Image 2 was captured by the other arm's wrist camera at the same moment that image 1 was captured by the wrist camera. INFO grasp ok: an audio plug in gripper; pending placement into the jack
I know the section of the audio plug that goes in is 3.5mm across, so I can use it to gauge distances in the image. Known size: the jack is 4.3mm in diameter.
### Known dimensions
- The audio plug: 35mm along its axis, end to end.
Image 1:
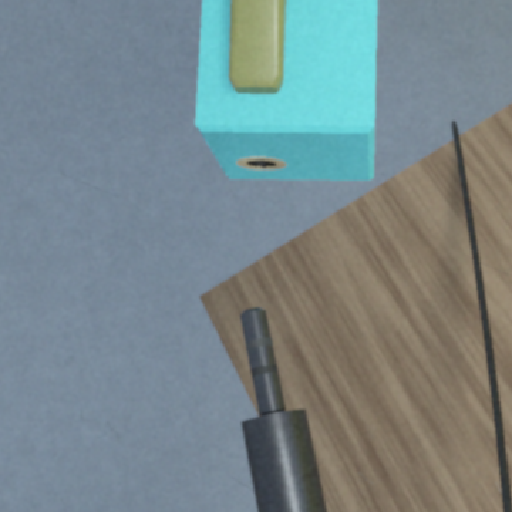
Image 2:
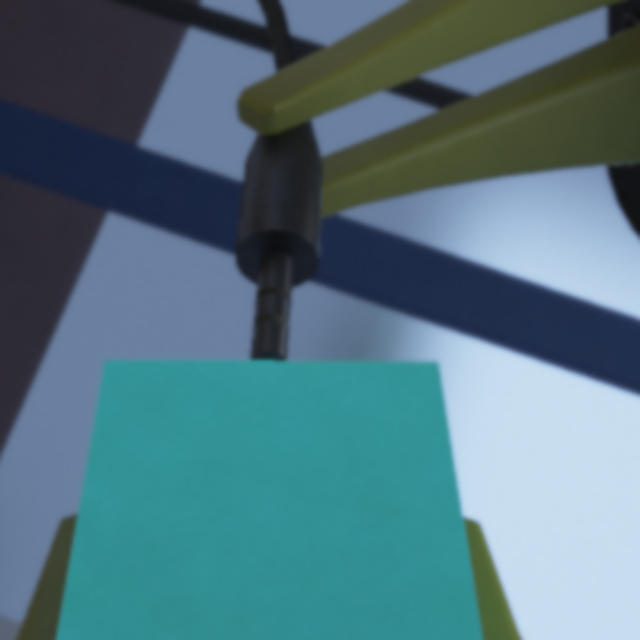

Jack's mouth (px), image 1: [261, 163]
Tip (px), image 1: [252, 309]
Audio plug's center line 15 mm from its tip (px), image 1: [275, 423]
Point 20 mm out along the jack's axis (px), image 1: [255, 308]
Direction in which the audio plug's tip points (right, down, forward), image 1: [-0.19, -0.95, 0.26]
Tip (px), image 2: [268, 367]
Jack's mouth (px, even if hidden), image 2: [232, 513]
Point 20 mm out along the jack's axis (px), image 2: [238, 369]
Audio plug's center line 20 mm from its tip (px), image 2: [280, 218]
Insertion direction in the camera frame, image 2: [0.00, 0.40, -0.92]
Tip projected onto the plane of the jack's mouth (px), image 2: [266, 514]
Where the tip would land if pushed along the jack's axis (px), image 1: [258, 158]
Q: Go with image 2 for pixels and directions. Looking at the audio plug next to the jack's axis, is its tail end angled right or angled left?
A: Right
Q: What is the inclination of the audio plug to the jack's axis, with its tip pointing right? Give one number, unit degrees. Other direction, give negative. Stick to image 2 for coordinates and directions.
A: -3
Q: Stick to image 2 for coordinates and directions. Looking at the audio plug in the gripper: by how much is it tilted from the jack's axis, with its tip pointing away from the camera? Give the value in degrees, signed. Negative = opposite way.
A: 14
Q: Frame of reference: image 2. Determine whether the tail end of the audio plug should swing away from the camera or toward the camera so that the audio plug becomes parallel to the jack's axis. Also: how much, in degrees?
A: 14 degrees away
